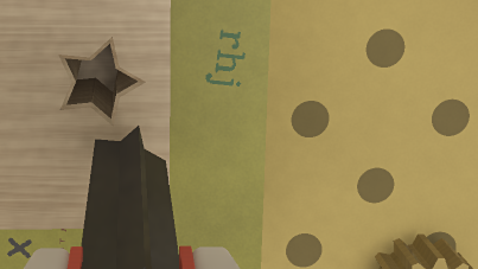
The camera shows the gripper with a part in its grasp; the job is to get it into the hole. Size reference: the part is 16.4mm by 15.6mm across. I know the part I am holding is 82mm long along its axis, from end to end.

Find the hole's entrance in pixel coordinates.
[98, 82]
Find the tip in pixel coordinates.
[127, 160]
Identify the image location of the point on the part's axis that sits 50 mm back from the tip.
[126, 240]
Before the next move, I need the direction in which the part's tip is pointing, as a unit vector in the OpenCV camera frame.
[-0.01, -0.30, 0.95]
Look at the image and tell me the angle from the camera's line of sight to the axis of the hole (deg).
11°
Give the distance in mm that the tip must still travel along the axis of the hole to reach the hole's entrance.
Can't tell exactly when looking along the axis: roughly 11 to 34 mm. A look from the side would settle it.
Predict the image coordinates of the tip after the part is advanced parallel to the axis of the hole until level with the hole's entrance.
[127, 143]
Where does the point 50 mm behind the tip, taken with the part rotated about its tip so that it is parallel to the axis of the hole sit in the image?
[126, 240]
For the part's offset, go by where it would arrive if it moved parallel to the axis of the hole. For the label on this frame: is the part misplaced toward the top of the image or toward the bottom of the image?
Bottom
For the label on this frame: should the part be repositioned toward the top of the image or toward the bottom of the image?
Top
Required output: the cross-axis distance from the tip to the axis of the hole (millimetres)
16.0 mm
